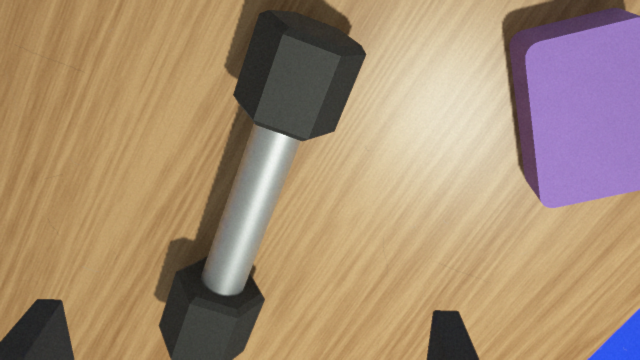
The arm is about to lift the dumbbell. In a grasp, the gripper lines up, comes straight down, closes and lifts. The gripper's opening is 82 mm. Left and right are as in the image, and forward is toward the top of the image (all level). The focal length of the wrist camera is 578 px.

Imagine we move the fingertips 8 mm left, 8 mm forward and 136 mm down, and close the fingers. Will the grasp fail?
Yes.
